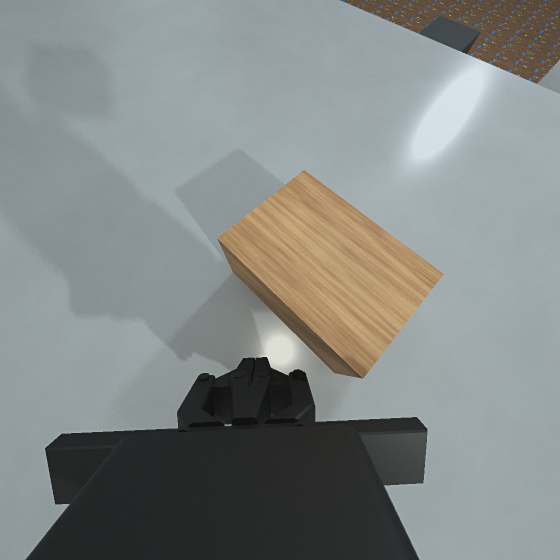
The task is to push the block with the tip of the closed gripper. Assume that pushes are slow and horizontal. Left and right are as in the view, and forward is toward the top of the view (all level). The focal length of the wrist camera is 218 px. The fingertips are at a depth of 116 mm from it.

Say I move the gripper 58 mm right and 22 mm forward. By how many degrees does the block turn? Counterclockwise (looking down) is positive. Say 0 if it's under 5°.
37

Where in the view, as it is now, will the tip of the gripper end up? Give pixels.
(358, 330)

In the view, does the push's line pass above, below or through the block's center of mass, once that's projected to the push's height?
Below it

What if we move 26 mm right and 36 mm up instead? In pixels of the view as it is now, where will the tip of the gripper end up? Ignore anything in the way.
(317, 377)

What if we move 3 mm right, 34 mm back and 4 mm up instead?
(258, 451)

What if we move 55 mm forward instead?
(259, 276)
